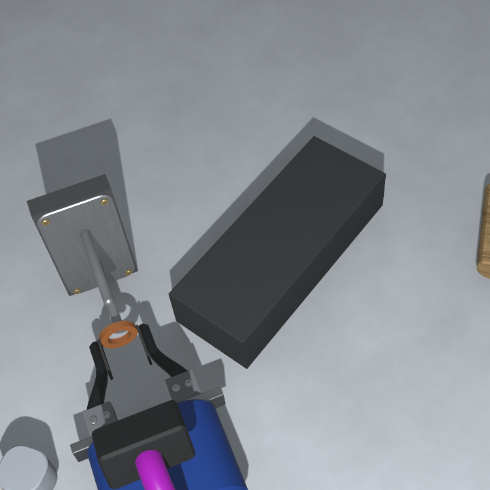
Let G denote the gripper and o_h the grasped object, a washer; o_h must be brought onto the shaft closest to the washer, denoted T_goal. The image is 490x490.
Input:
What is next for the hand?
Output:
It's lined up and straight, so push it straight on.
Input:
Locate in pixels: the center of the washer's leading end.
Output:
(117, 331)
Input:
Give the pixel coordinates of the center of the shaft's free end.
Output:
(120, 331)
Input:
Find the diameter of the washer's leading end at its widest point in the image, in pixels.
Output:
38
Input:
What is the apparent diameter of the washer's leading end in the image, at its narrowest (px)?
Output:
19
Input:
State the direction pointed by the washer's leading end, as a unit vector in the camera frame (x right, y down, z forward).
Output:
[-0.37, -0.76, 0.54]
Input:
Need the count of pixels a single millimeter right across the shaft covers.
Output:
1.6
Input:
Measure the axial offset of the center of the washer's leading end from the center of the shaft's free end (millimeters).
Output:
0.2
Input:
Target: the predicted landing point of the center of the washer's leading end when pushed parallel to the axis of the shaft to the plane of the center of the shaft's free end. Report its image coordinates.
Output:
(117, 331)
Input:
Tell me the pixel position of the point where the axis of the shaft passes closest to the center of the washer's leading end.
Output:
(120, 331)
